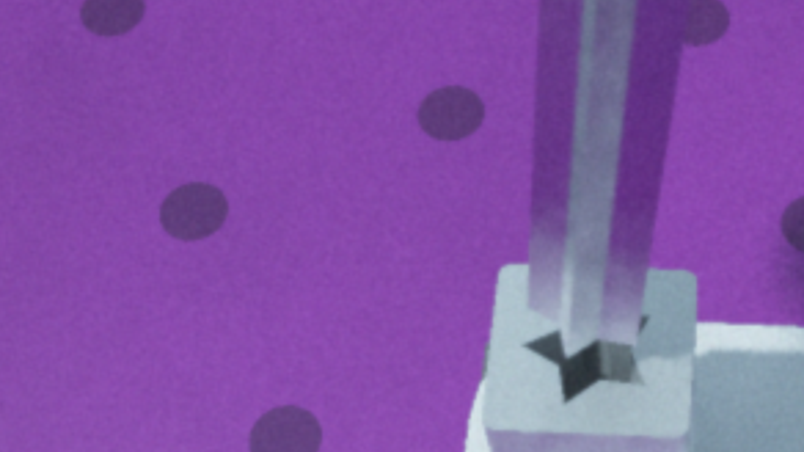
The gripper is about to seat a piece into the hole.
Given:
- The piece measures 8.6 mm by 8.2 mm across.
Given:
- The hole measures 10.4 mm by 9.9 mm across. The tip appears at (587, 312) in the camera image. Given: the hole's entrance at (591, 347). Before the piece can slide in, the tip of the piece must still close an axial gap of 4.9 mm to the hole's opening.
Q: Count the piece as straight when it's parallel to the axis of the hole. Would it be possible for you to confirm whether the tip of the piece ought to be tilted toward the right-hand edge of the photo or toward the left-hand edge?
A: It ought to be tilted toward the right-hand edge.
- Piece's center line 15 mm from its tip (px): (602, 166)
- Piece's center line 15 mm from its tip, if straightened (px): (574, 173)
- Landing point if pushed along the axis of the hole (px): (591, 350)
